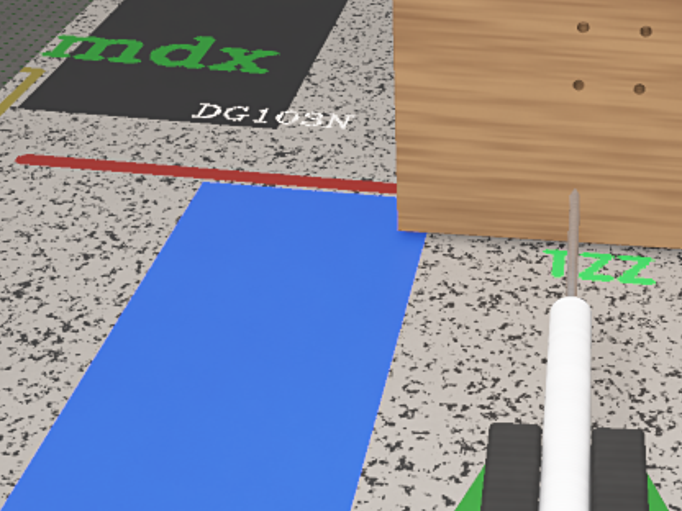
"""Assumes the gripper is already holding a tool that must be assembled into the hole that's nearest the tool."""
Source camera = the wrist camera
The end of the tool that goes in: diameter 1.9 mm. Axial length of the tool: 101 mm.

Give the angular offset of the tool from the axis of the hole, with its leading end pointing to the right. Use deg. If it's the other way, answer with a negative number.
0
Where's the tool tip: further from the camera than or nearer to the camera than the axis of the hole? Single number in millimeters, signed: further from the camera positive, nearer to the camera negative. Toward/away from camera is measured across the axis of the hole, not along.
2.0
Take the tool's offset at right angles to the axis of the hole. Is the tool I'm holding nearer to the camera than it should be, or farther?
It's farther than it should be.
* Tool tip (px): (575, 188)
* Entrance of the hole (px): (578, 85)
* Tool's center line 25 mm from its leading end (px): (572, 262)
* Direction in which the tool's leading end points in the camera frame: [0.03, -0.58, 0.81]
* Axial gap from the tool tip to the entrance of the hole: 41.1 mm
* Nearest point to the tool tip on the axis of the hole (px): (576, 179)
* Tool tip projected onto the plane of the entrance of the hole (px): (577, 93)
